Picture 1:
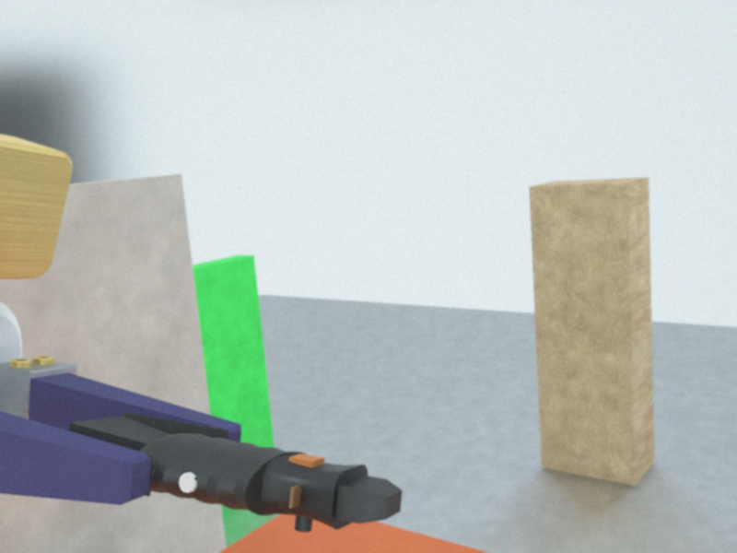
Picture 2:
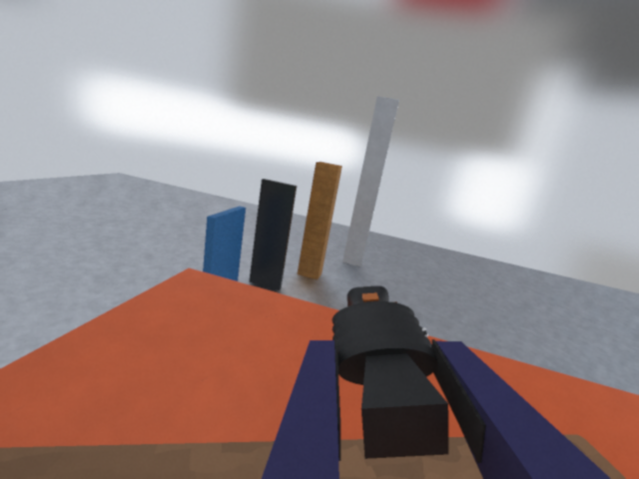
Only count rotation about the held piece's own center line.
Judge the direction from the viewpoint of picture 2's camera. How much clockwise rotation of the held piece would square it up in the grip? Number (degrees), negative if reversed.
5
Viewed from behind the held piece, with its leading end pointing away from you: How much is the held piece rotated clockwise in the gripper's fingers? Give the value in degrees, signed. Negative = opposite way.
-5
